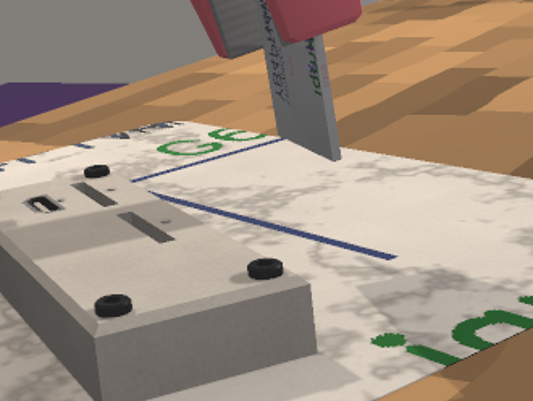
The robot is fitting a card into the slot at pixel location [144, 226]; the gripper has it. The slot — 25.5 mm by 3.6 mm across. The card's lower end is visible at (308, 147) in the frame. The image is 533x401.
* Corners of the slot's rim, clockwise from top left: (115, 214), (131, 211), (176, 239), (159, 243)
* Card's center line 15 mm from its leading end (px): (297, 81)
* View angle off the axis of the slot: 74°
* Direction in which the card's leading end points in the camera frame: [0.19, 0.95, 0.23]
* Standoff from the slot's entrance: 8 mm
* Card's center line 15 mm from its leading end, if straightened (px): (301, 78)
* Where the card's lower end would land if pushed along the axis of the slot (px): (312, 185)
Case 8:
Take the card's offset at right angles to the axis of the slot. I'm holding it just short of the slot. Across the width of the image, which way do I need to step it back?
To the left.
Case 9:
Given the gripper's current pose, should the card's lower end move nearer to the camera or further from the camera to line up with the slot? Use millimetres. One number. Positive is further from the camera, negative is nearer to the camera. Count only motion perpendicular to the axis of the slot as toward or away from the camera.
-19
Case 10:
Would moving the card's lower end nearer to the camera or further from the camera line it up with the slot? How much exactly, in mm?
Nearer, 19 mm
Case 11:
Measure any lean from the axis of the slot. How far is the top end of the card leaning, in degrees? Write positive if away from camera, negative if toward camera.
-6°
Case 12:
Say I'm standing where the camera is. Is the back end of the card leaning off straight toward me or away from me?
Toward
